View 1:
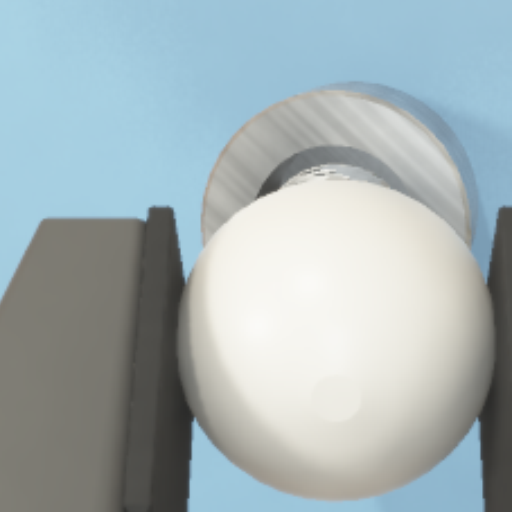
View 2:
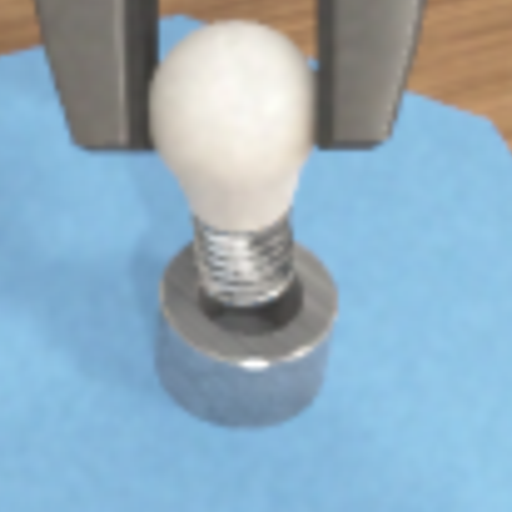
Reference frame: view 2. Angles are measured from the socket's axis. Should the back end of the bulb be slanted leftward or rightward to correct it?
It should be slanted rightward.
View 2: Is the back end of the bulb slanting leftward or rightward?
It slants leftward.
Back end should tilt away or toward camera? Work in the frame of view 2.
toward
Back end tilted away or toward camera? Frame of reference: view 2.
away
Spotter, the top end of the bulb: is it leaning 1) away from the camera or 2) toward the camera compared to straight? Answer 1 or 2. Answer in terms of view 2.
1
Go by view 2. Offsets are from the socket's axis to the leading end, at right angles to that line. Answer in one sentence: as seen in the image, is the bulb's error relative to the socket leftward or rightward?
Its error is leftward.
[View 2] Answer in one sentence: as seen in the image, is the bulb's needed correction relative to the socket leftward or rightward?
Its needed correction is rightward.
